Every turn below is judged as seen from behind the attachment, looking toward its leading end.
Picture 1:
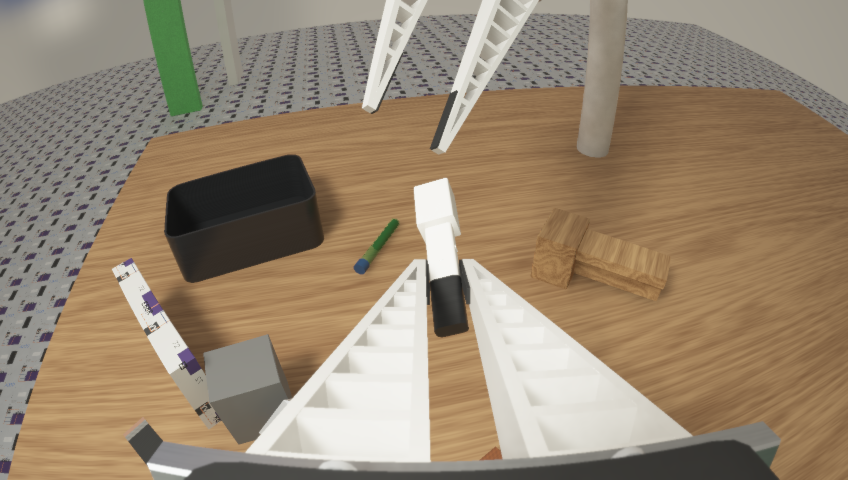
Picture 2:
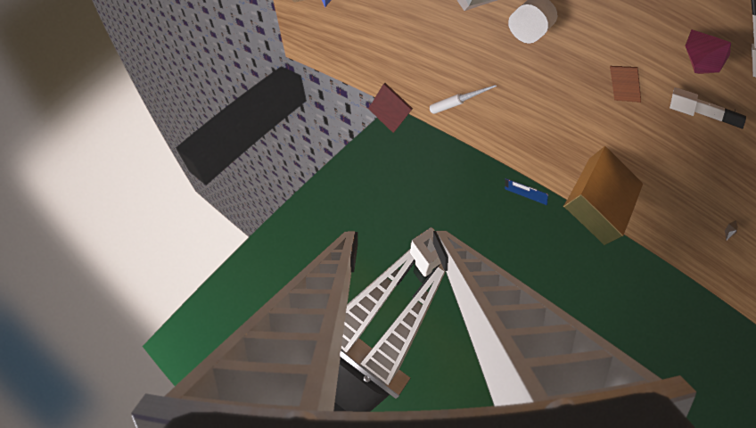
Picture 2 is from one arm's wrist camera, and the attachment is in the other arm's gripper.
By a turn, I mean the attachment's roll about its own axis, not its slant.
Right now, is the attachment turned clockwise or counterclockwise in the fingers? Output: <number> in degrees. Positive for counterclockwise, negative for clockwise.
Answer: 18
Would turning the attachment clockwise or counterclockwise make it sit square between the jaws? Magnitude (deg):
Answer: Clockwise, 18 deg
